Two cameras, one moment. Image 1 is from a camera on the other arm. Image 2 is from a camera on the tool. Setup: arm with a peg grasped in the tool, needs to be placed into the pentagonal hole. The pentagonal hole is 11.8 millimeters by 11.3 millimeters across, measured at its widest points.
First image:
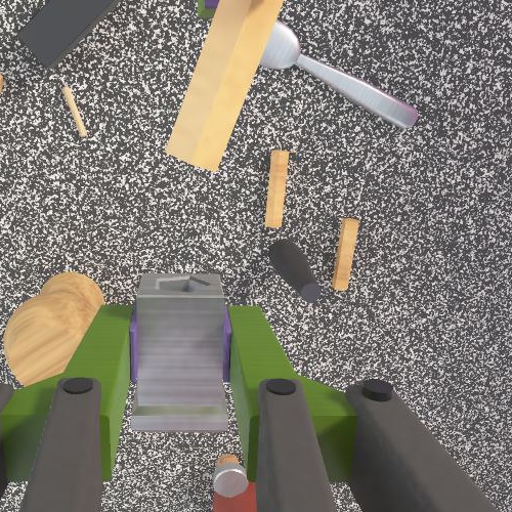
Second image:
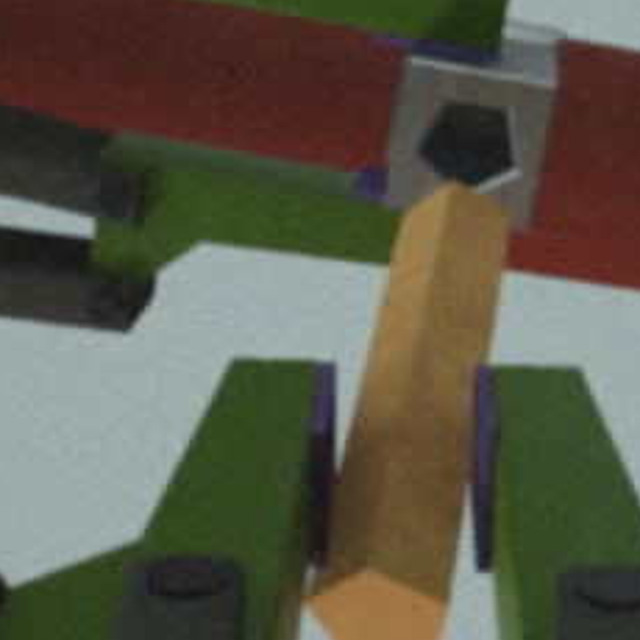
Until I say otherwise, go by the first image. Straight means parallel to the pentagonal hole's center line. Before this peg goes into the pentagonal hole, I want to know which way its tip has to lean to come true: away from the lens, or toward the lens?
Toward the lens
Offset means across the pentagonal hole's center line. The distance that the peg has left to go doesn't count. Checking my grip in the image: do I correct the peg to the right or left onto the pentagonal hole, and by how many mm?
Left, 1.9 mm
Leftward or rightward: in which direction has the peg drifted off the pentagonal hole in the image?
Rightward
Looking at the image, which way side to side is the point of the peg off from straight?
Left
